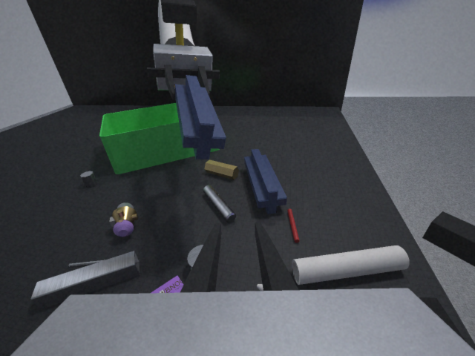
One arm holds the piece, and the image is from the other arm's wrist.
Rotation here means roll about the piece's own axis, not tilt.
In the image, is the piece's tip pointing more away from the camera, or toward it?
toward
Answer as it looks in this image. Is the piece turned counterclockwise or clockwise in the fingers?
clockwise
